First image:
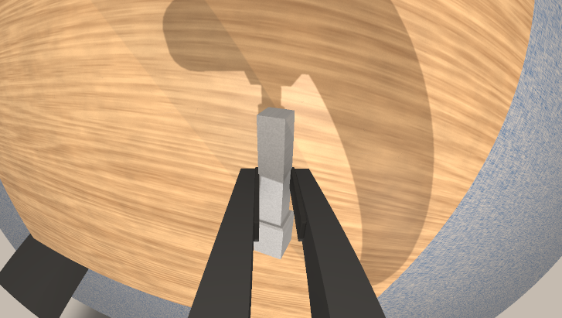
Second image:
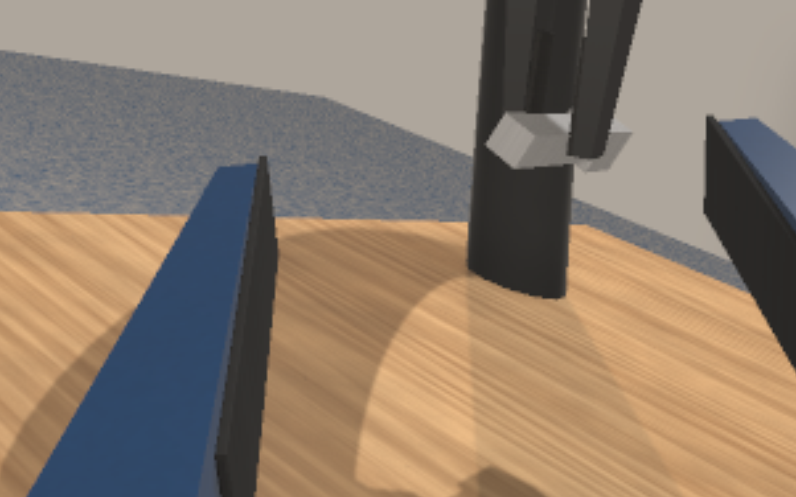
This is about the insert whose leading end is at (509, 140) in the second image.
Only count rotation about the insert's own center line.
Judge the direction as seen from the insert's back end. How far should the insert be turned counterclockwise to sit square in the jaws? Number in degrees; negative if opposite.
-25

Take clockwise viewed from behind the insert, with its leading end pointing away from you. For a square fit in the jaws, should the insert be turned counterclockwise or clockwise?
Clockwise
